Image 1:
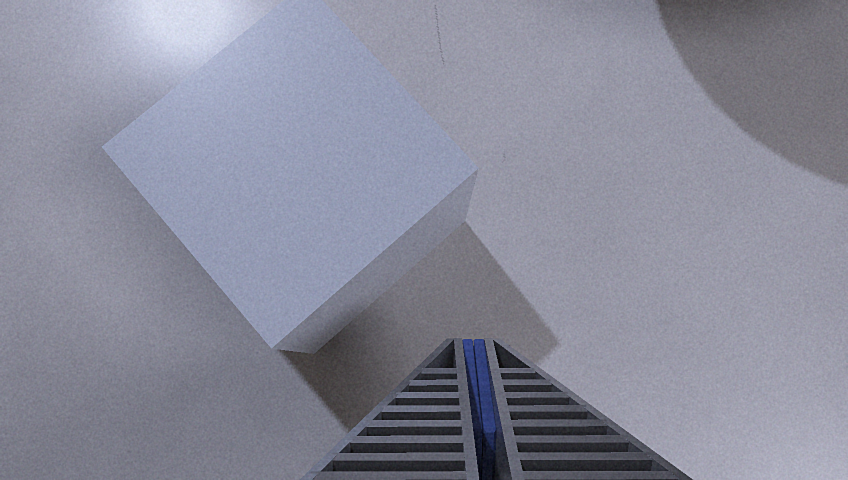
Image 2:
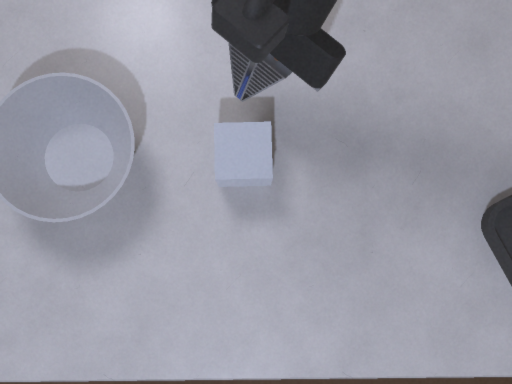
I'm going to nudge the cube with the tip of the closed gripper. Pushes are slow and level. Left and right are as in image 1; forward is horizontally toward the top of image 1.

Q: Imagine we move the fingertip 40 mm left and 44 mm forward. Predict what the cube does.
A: It slides along with almost no turn.
